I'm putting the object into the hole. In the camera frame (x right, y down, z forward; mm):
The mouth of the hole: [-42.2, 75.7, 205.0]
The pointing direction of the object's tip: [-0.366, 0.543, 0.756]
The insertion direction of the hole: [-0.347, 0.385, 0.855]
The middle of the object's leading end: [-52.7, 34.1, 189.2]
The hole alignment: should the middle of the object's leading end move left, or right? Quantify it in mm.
21 mm right
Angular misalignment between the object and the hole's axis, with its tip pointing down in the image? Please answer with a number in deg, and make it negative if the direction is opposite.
10.6
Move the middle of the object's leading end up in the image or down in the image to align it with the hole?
down
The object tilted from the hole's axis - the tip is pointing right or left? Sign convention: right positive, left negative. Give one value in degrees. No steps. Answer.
-1.5
